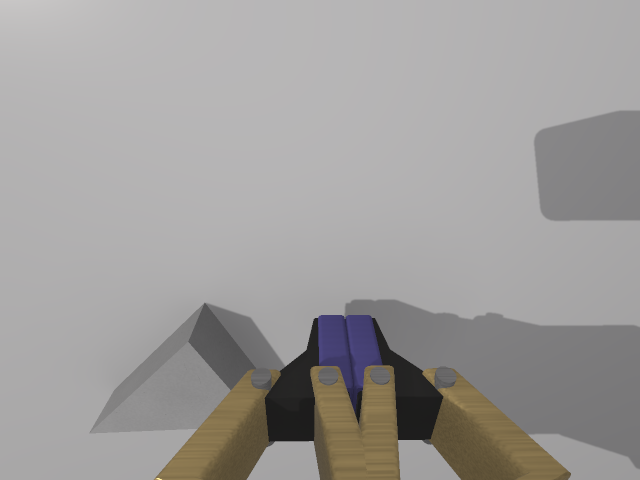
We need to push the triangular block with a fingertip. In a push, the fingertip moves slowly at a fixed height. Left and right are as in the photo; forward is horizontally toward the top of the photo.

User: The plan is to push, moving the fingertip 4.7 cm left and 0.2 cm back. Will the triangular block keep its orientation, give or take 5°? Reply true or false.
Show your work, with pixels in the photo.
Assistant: The push goes from (343, 338) to (186, 346).
In the photo, it goes mostly left.
The center of mass is at (187, 381). Projected to the push's height, it's at (184, 390).
The push's line passes above the center of mass.
Pushing left, above the center of mass, turns it counterclockwise.
Answer: false

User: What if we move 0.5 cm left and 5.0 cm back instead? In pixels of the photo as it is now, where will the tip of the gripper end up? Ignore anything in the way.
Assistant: (325, 437)

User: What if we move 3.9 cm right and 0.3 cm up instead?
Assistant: (476, 345)

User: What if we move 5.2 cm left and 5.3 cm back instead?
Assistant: (199, 445)
